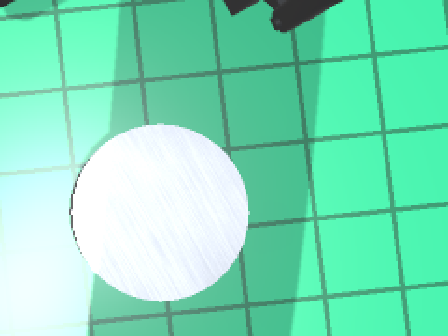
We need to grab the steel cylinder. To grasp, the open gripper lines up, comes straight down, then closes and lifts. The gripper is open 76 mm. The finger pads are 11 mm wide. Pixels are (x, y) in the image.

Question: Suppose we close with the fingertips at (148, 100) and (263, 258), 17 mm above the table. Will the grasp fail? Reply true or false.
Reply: true
